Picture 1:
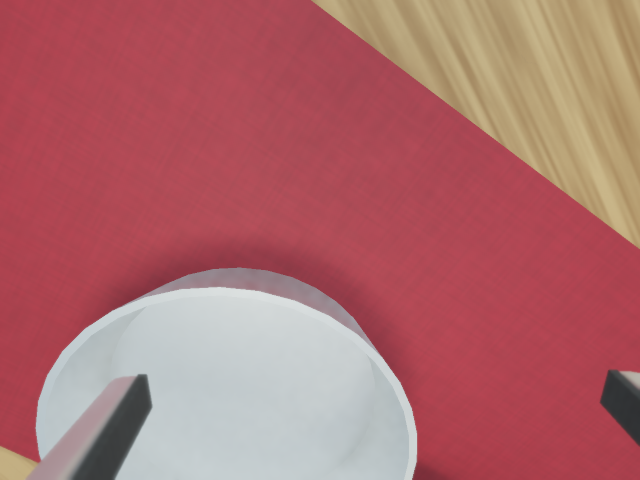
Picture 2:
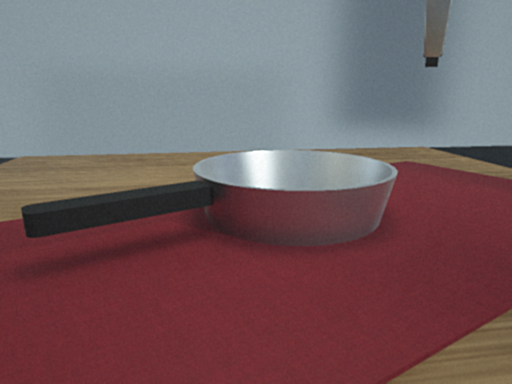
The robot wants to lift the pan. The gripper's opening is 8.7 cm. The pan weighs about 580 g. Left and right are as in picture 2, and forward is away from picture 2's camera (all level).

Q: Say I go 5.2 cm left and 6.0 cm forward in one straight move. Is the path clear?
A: Yes.
